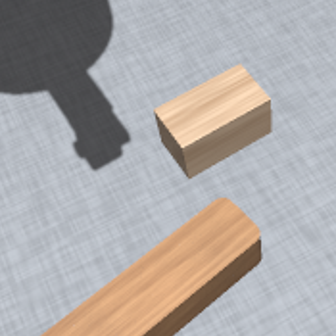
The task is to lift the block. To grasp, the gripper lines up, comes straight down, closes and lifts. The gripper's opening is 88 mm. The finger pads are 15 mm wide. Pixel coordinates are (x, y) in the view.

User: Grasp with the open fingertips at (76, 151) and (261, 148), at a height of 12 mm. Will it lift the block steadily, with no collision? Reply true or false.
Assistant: false
